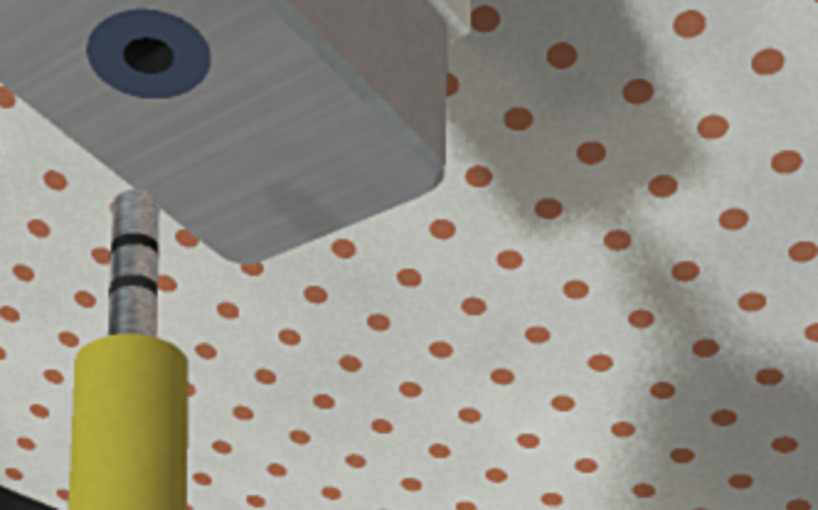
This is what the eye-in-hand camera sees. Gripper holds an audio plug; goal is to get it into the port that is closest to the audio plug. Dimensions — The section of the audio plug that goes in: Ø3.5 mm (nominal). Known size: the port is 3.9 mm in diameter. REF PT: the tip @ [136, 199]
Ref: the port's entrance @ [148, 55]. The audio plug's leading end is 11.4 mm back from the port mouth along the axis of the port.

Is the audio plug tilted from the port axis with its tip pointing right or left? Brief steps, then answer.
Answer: Tip at [136, 199]
20 mm back along its center line: [129, 440]
If it were straight, that would be at [109, 439]
The difference has a component of 20.0 px right
At about 14.58 px/mm, that's 20.0 / 14.58 = 1.4 mm
Its tail end leans asin(1.4 / 20) = 4° that way, so its tip points left
So: left
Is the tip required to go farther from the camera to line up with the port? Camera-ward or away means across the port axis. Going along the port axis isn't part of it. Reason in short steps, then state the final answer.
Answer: Tip at [136, 199], port at [148, 55]
Gap along the axis ≈ 11.4 mm
Pushed straight in, it lands at [149, 76]
Its miss has a component of 20.5 px farther from the camera
Scale that way ≈ 9.25 px/mm
Offset = 20.5 / 9.25 = 2.2 mm
So: no
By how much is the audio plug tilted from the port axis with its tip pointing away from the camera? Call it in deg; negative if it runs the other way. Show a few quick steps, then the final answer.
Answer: Tip at [136, 199]
20 mm back along its center line: [129, 440]
If it were straight, that would be at [109, 439]
The difference has a component of 1.0 px closer to the camera
At about 6.77 px/mm, that's 1.0 / 6.77 = 0.1 mm
Its tail end leans asin(0.1 / 20) = 0° that way
So: 0
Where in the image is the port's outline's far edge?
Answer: [146, 73]
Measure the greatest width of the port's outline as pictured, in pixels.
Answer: 51 px
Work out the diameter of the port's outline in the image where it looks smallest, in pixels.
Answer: 36 px
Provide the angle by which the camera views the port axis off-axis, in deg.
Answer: 48 degrees
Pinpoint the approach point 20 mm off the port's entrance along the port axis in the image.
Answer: [123, 280]
